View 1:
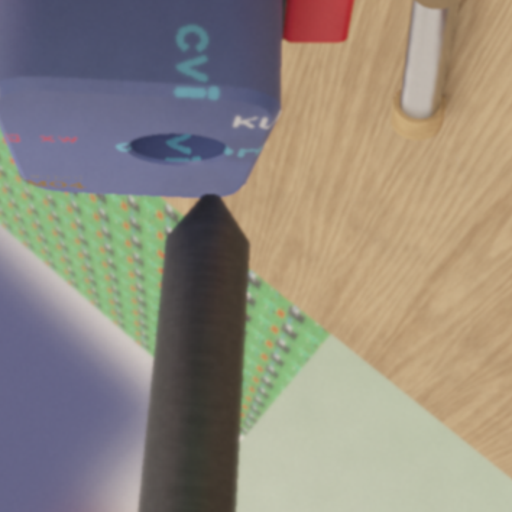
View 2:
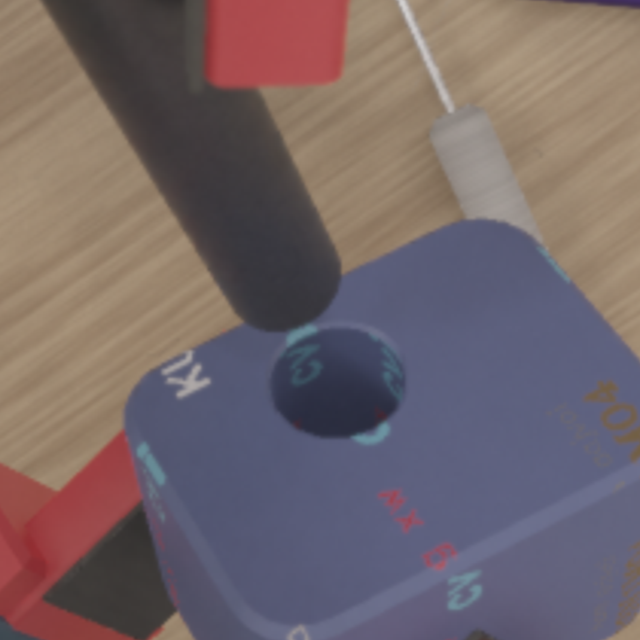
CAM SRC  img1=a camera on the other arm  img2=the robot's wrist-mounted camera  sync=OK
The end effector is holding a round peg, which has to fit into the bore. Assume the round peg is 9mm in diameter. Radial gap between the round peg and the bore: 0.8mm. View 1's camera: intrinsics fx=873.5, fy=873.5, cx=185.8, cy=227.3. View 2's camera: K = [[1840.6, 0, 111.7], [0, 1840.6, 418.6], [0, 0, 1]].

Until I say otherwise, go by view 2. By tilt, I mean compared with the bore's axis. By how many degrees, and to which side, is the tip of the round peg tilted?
11° to the right

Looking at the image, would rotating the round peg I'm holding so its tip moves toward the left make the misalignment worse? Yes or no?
No

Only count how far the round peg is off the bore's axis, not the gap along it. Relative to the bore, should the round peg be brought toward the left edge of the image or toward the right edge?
It should be brought toward the right edge.

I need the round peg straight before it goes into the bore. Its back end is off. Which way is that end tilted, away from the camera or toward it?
Toward the camera.

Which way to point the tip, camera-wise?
Toward the camera.

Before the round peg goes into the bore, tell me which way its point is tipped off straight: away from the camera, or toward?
Away

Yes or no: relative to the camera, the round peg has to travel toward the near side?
Yes

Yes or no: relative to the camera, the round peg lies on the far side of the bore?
Yes
